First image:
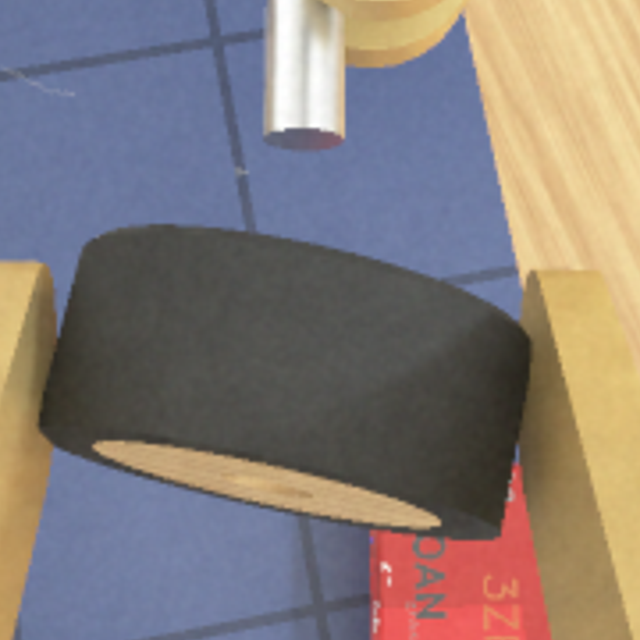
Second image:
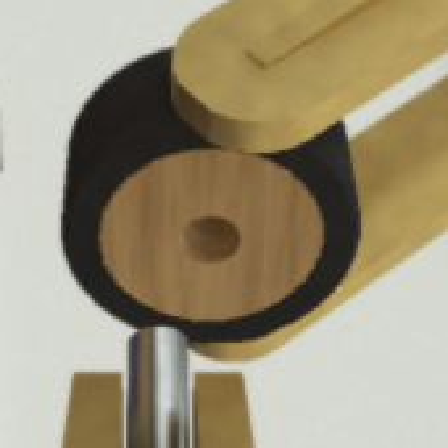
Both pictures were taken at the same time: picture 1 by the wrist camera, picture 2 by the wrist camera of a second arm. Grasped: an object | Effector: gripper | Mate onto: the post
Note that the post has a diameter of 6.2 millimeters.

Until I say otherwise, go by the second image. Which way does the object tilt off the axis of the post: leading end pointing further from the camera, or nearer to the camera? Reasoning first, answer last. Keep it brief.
Leading end at (210, 240)
10 mm back along its center line: (208, 183)
If it were straight, that would be at (208, 170)
The difference has a component of 11.8 px further from the camera
At about 5.84 px/mm, that's 11.8 / 5.84 = 2.0 mm
Its rear end leans asin(2.0 / 10) = 12° that way, so its leading end points nearer to the camera
So: Nearer
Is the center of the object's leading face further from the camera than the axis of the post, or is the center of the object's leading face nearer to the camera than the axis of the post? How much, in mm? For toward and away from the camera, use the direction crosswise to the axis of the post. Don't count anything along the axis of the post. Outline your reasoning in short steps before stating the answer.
The second image: leading end at (210, 240), post at (158, 343)
The first image: leading end at (309, 295), post at (303, 139)
Let g be the gap along the axis, d the offset away from the second image's camera, and s the offset to the right in the second image
s ≈ 5.7 mm
In the second image it looks 11.2 mm out along the axis: 0.83 g - 0.56 d + 0.01 s = 11.2
In the first image it looks 0.6 mm across the axis (right is positive): -1.0 d + 0.05 s = 0.6
Solving: g = 13.2 mm, d = -0.3 mm
So: 0.3 mm nearer
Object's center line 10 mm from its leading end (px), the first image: (278, 434)
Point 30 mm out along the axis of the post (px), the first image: (297, 543)
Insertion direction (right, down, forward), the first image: [0.01, -0.95, 0.30]
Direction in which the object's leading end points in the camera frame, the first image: [0.21, -0.93, 0.31]
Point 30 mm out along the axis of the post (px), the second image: (158, 129)
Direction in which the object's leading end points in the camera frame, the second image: [-0.01, 0.67, -0.74]
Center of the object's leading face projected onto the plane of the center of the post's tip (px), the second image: (213, 341)
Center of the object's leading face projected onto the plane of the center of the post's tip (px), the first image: (311, 117)
